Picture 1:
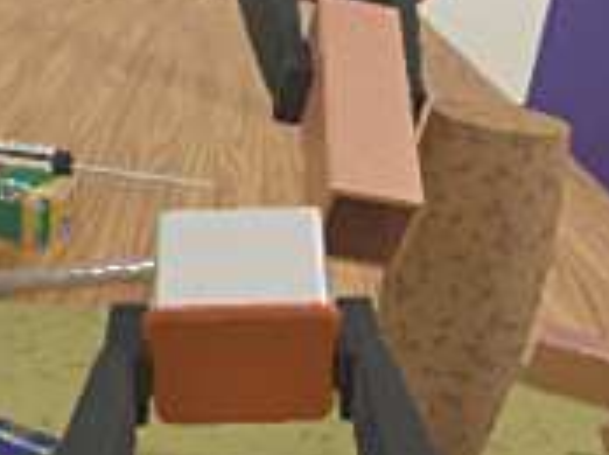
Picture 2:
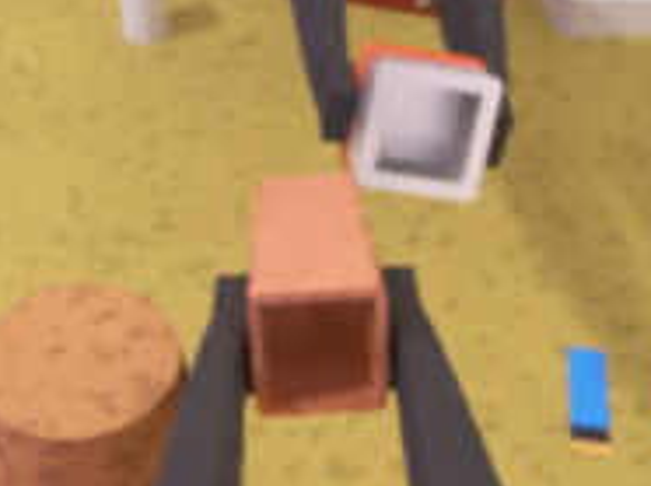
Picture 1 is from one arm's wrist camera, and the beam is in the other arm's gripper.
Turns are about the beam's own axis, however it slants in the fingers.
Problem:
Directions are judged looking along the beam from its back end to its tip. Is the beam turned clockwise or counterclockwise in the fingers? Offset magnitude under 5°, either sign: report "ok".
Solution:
ok

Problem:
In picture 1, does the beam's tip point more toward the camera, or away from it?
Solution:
toward
